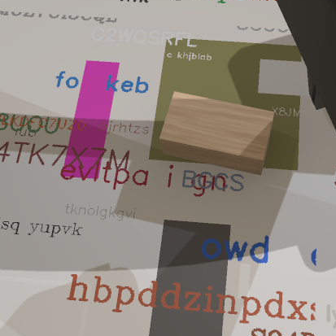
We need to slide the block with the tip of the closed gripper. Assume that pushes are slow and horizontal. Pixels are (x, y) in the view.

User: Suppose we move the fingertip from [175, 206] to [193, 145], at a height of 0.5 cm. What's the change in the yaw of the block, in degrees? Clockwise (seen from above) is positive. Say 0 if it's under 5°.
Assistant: 28

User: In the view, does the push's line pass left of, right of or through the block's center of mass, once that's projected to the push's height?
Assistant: Left of it

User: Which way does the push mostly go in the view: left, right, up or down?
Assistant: up
